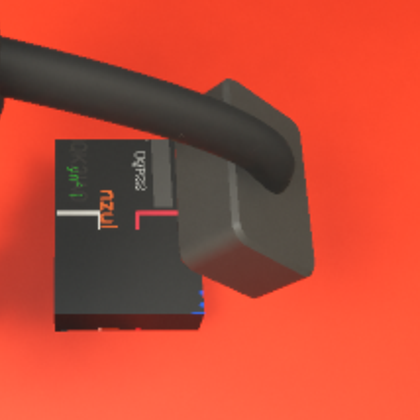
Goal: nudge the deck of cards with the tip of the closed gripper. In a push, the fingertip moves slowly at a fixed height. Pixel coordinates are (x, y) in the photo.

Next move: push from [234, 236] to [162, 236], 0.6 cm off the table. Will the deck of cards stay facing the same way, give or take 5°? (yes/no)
yes
